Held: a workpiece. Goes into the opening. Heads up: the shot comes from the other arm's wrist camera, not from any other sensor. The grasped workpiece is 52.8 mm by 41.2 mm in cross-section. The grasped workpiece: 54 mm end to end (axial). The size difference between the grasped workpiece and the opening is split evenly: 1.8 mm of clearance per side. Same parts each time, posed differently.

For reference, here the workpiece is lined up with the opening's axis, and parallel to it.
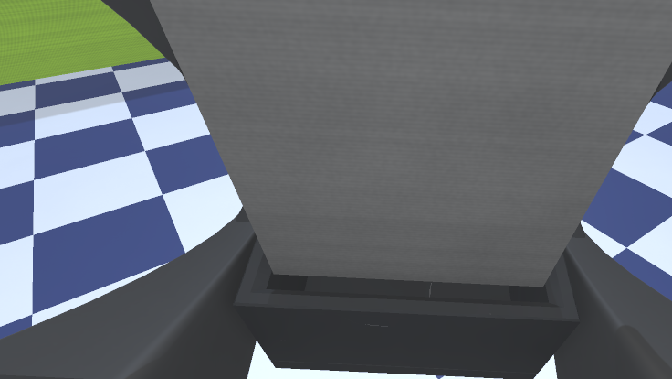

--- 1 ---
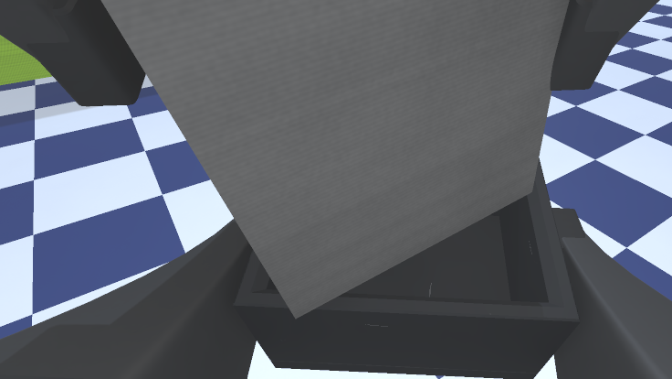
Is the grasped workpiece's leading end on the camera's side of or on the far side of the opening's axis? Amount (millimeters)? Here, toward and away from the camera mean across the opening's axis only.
Far side, 1 mm
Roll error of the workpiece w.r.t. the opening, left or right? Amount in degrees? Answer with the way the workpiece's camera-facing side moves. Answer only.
Right, 33.5°
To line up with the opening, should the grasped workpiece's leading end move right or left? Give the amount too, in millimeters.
Right, 8 mm
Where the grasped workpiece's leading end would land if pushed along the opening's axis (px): (377, 204)
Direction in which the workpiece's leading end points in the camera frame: [0.08, 0.67, 0.74]

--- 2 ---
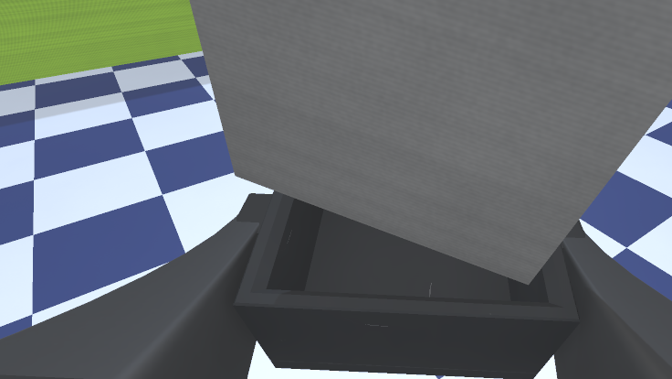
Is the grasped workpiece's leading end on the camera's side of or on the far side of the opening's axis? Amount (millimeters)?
0 mm
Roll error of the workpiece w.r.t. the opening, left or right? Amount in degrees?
Left, 16.5°
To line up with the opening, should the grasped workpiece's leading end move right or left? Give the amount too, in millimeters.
0 mm
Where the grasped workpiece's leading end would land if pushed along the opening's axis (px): (412, 206)
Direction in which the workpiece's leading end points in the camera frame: [-0.16, 0.62, 0.77]

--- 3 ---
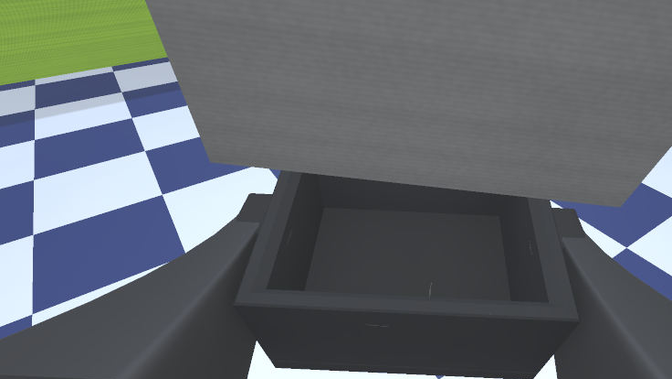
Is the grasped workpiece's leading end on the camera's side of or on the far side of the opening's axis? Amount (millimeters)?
Camera's side, 4 mm
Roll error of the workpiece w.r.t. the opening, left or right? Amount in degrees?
Left, 0.1°
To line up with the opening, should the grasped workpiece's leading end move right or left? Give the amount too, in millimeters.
Left, 1 mm
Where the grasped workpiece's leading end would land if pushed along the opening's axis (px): (416, 220)
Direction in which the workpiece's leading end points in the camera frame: [-0.11, 0.59, 0.80]

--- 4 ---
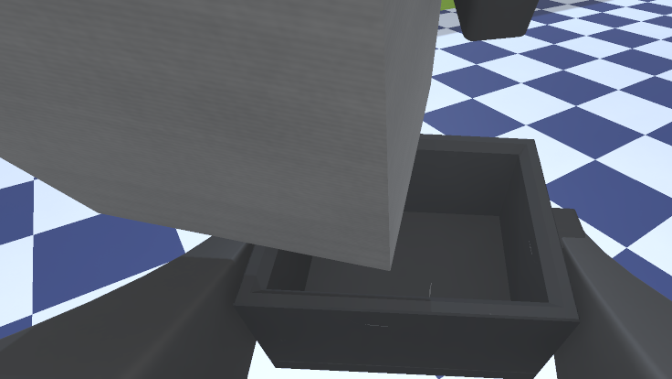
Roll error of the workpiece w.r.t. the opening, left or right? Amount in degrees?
Left, 8.1°
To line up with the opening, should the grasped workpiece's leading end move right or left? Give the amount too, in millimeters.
Right, 26 mm
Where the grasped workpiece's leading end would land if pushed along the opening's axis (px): (296, 203)
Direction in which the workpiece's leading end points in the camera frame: [-0.04, 0.36, 0.93]

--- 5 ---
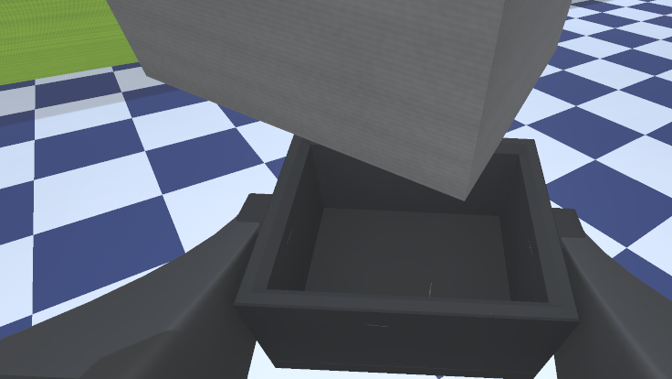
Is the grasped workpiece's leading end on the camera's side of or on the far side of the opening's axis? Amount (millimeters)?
Far side, 1 mm
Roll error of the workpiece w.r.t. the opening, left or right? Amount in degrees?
Left, 25.7°
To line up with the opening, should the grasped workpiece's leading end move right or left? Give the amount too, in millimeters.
Right, 9 mm
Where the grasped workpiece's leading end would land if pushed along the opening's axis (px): (374, 202)
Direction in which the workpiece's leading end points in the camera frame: [-0.03, 0.63, 0.78]

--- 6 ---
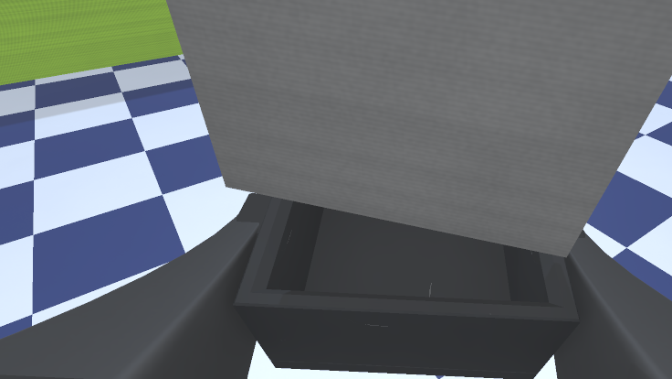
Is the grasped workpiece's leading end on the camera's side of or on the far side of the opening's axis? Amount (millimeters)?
Camera's side, 3 mm
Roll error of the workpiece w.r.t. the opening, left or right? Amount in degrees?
Left, 9.6°
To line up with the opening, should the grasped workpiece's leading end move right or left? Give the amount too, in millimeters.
0 mm
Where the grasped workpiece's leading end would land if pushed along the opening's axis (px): (412, 215)
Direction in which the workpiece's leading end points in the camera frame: [-0.09, 0.70, 0.71]

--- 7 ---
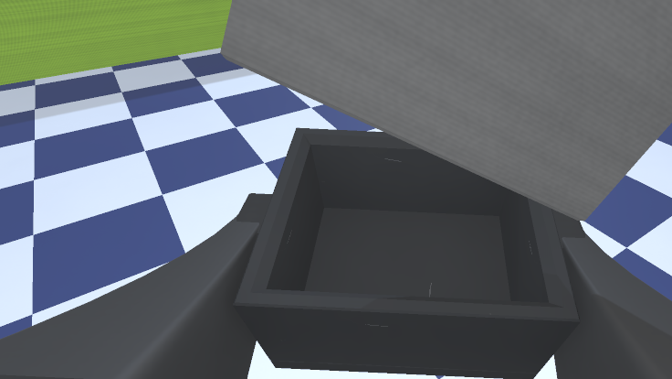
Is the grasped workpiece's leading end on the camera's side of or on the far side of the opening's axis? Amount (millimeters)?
Camera's side, 2 mm
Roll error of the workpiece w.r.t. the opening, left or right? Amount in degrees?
Right, 2.3°
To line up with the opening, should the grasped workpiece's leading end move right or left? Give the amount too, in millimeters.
0 mm
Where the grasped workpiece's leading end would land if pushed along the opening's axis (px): (411, 210)
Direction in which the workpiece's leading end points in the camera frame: [-0.46, 0.75, 0.48]
